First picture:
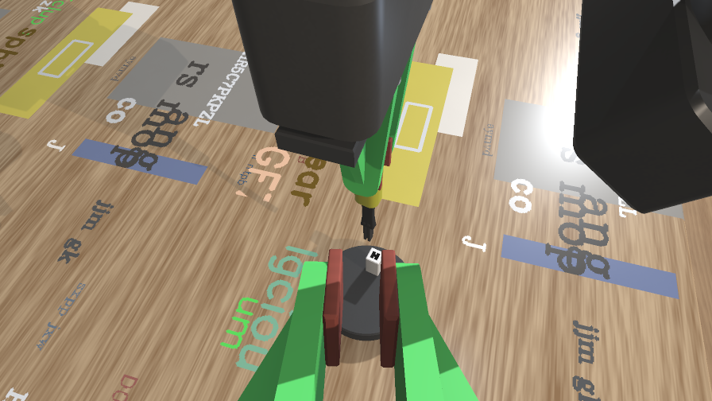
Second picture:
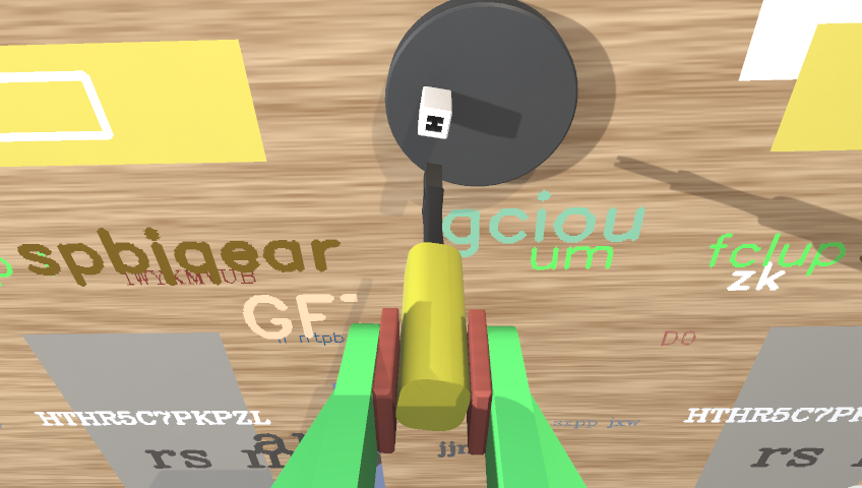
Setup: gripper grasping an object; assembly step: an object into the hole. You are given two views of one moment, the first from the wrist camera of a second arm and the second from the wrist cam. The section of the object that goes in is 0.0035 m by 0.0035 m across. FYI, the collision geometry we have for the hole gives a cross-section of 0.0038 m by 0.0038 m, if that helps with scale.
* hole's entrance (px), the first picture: (375, 255)
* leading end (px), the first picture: (368, 237)
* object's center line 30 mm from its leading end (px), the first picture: (368, 203)
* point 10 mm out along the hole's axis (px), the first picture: (375, 246)
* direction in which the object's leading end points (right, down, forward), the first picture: [0.01, 0.57, 0.82]
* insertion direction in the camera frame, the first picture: [0.01, 0.58, 0.81]
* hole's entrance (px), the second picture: (434, 124)
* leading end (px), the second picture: (432, 170)
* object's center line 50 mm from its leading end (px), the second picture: (432, 334)
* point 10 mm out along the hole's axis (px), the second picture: (434, 142)
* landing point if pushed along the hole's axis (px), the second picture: (433, 138)
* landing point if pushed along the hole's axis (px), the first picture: (368, 253)

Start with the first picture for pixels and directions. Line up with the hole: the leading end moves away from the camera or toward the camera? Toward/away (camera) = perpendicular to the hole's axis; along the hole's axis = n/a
toward

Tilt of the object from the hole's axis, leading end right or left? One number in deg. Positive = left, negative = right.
0

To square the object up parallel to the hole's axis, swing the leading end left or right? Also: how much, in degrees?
0 deg

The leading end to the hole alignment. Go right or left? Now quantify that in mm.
right, 4 mm

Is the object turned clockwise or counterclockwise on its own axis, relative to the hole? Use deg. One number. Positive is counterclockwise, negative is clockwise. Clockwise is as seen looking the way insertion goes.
-1

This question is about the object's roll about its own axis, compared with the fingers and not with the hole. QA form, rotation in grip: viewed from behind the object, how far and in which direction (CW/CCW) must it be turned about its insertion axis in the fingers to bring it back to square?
9° CCW

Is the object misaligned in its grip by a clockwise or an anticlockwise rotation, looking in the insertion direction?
Clockwise

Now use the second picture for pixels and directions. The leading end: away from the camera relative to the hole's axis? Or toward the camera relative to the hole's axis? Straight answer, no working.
away

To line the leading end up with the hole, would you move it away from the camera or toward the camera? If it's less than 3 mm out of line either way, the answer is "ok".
toward

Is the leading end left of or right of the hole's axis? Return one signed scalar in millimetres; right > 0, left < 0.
0
